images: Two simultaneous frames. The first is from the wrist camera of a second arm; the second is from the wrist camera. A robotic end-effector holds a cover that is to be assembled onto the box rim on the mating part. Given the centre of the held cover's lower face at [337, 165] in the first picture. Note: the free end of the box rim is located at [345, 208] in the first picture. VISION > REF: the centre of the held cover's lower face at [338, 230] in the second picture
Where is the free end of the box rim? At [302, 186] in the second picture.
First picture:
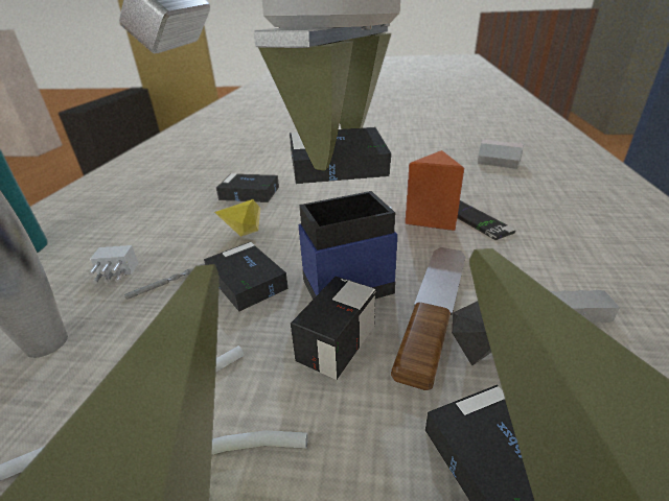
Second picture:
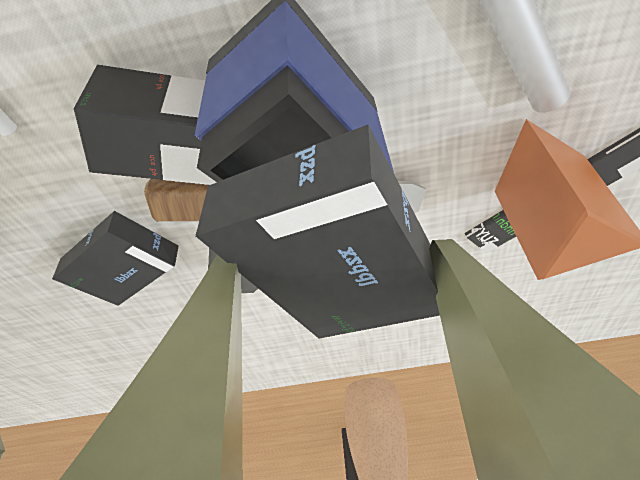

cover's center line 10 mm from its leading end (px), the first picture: [337, 149]
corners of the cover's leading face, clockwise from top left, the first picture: [291, 154], [374, 148], [389, 176], [295, 184]
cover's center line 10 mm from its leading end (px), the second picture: [338, 263]
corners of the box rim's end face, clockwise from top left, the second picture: [196, 168], [288, 94], [395, 202], [311, 250]
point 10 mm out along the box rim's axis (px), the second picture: [304, 210]
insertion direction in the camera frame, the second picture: [-0.07, -0.75, 0.65]
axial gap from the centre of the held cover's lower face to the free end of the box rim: 24.5 mm
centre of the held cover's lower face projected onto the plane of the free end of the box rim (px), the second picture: [329, 166]
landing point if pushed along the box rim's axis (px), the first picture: [339, 201]
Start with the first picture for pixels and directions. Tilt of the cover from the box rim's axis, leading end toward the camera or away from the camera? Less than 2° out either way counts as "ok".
away
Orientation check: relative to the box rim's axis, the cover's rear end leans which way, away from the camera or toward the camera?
toward
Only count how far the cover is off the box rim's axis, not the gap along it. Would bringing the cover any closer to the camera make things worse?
No
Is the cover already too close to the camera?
No
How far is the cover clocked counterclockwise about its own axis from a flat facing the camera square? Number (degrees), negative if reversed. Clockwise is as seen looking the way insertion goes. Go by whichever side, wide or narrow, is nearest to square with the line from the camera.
9
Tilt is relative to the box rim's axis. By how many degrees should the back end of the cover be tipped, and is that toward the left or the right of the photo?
2°, toward the left.
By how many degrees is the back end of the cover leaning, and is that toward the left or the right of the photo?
2°, toward the right.
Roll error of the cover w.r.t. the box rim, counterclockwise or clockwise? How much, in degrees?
11° clockwise
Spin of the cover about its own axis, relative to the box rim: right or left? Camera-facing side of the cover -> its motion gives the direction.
left
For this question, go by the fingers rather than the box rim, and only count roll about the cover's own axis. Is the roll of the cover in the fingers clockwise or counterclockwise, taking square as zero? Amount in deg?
29° counterclockwise
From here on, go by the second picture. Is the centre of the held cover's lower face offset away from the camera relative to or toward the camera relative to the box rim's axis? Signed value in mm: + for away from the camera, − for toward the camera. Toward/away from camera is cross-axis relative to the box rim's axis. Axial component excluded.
-6.6
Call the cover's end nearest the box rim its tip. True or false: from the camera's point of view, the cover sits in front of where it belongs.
True
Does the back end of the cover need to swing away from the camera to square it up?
No
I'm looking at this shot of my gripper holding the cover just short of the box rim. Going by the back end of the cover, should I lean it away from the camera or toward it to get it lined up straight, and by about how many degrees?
Toward the camera, 3°
